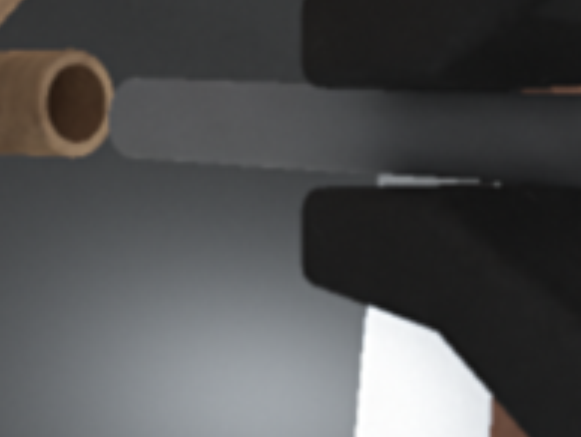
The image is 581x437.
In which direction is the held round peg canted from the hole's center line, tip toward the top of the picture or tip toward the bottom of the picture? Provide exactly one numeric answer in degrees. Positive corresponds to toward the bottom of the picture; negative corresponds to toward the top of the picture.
-2

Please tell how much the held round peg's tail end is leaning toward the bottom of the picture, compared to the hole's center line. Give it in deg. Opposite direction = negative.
2

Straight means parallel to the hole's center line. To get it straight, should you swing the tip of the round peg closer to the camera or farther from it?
farther

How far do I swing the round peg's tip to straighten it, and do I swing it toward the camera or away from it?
4°, away from the camera

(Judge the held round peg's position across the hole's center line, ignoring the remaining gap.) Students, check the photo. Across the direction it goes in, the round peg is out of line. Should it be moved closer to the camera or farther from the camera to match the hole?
Closer

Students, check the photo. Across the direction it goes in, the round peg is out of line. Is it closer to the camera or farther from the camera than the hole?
Farther

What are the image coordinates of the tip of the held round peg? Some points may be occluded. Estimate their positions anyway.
[134, 118]

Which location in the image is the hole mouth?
[77, 103]

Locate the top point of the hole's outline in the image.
[77, 63]

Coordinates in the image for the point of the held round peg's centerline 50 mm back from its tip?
[547, 139]

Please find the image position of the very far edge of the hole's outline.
[106, 103]

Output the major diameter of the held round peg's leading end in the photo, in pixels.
79 px

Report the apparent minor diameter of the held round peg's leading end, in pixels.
51 px

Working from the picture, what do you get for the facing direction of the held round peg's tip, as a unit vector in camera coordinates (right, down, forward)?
[-0.90, -0.05, 0.44]

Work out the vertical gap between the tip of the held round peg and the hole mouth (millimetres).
7 mm

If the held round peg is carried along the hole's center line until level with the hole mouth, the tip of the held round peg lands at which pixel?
[87, 117]

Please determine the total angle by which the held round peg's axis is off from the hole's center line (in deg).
5 degrees
